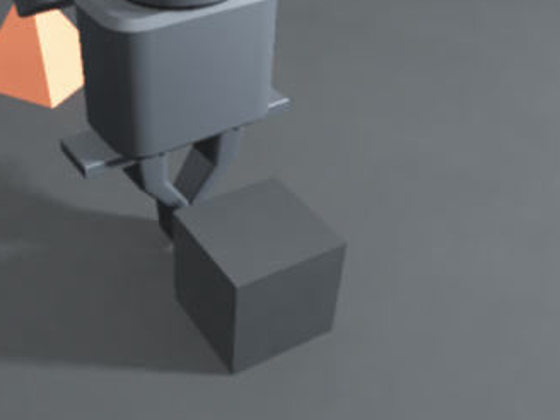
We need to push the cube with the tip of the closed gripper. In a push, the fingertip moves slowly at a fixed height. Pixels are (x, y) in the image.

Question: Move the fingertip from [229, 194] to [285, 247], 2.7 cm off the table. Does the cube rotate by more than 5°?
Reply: Yes
